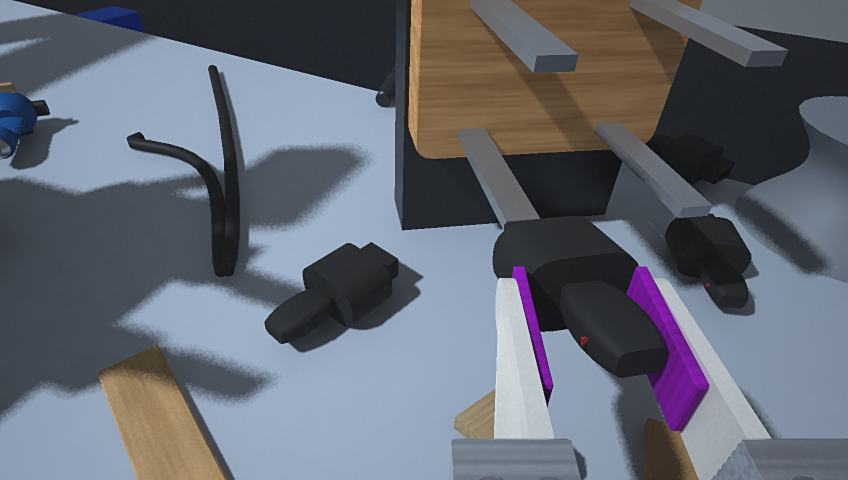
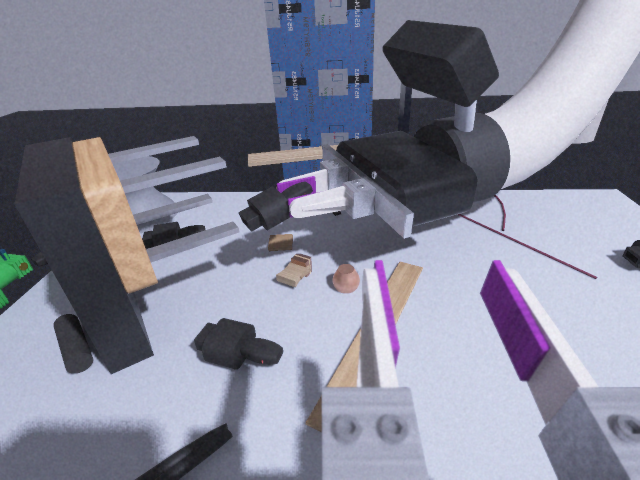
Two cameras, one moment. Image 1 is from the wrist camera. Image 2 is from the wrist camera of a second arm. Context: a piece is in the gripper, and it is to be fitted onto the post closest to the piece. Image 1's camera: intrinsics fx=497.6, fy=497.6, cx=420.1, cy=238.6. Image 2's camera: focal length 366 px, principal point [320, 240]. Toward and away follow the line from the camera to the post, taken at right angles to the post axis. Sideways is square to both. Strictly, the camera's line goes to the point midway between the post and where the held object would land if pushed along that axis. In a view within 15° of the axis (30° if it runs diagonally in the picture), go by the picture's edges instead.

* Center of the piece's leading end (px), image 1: [530, 234]
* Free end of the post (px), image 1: [522, 225]
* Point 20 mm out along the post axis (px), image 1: [548, 272]
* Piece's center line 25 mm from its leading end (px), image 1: [570, 281]
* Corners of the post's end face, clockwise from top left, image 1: [506, 221], [540, 218], [537, 229], [504, 232]
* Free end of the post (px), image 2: [236, 226]
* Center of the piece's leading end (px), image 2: [244, 222]
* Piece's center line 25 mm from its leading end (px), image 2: [275, 204]
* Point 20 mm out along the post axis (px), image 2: [262, 217]
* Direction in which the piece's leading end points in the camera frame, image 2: [-0.81, 0.50, -0.30]
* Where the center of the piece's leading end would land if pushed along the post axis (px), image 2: [236, 224]
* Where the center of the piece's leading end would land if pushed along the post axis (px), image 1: [522, 221]

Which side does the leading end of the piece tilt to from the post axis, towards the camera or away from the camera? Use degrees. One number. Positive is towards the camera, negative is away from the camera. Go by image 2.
-6

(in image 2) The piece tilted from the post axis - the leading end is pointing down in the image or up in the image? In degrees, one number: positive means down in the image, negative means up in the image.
11

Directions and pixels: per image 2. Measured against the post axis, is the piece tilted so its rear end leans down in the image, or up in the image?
Up

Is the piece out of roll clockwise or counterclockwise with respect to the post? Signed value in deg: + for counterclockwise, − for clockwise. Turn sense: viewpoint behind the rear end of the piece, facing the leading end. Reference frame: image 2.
2

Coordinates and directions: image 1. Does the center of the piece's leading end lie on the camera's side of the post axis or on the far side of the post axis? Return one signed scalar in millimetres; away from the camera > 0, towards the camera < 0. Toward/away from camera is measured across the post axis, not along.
-1.4

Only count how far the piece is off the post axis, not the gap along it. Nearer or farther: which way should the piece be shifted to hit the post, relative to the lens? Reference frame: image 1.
Farther
